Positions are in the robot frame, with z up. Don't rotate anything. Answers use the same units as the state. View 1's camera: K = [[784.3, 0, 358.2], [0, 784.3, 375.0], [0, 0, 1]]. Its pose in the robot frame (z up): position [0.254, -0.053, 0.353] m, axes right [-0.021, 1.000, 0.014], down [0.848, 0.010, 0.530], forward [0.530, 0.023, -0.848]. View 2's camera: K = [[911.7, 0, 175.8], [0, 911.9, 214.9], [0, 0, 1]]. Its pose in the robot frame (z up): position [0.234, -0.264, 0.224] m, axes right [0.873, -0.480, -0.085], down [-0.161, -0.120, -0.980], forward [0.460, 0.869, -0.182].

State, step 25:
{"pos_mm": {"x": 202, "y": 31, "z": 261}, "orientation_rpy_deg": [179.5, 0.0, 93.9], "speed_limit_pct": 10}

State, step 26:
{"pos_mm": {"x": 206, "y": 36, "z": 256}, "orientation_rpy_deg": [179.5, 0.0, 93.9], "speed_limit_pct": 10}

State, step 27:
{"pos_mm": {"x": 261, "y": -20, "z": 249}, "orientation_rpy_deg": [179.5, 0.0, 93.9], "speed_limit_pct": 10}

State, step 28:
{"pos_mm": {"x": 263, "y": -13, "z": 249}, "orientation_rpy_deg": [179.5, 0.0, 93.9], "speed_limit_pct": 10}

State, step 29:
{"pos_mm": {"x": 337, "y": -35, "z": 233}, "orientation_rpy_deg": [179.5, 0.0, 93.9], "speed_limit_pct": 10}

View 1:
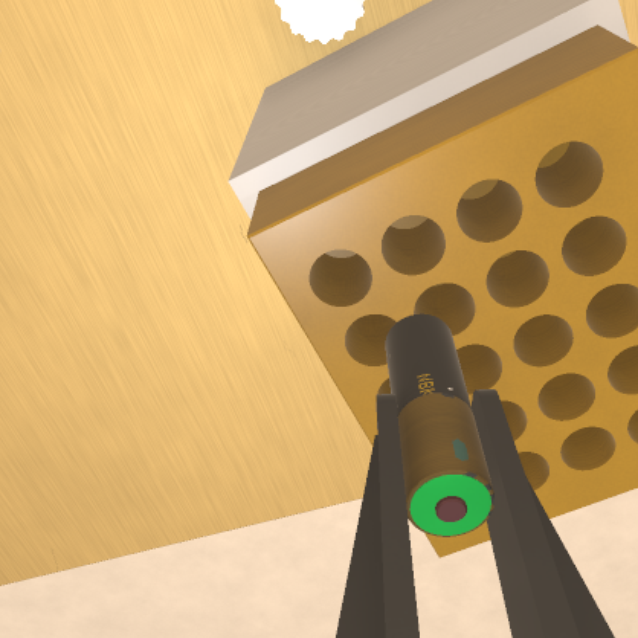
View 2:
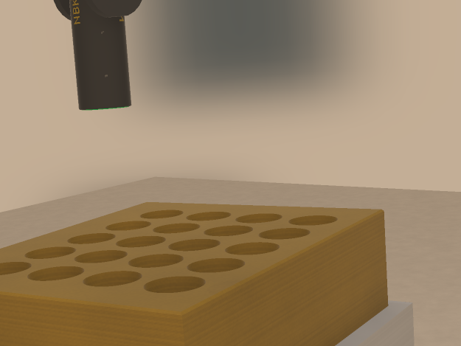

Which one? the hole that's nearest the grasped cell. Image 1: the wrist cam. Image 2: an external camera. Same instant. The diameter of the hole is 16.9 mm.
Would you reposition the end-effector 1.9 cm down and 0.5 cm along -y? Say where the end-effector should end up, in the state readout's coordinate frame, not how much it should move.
{"x": 337, "y": -40, "z": 214}
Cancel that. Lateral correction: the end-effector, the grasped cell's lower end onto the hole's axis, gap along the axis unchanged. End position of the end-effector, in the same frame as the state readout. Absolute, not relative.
{"x": 335, "y": -33, "z": 233}
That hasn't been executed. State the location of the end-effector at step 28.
{"x": 263, "y": -13, "z": 249}
